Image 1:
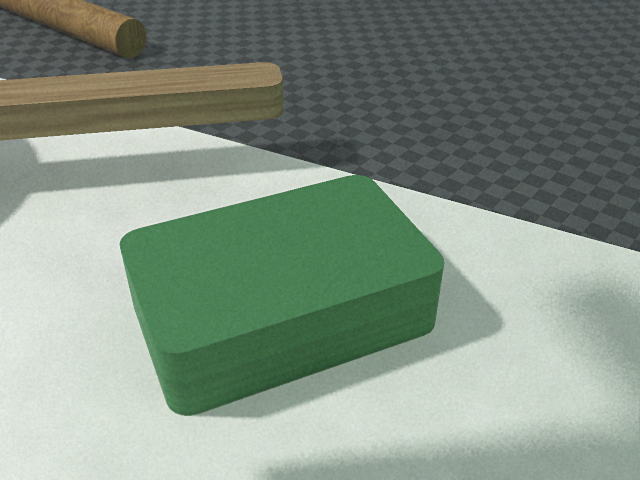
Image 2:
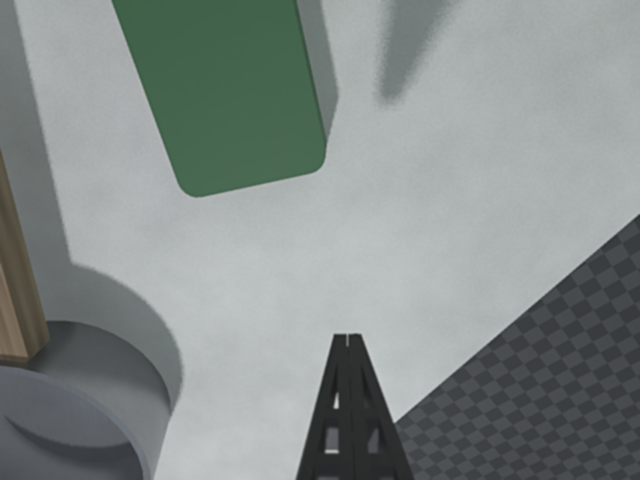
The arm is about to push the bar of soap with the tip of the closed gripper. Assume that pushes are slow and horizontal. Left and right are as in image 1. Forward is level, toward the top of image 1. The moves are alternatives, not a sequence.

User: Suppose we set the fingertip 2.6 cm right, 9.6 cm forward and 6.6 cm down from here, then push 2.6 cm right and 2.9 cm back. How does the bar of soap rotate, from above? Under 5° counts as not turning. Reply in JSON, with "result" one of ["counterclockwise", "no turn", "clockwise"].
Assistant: {"result": "no turn"}

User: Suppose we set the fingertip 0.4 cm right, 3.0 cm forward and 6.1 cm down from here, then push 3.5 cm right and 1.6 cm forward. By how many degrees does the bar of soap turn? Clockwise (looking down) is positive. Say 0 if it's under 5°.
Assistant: 0

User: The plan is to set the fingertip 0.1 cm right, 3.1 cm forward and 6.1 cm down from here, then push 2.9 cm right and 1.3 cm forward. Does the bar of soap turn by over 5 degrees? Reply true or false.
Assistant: false
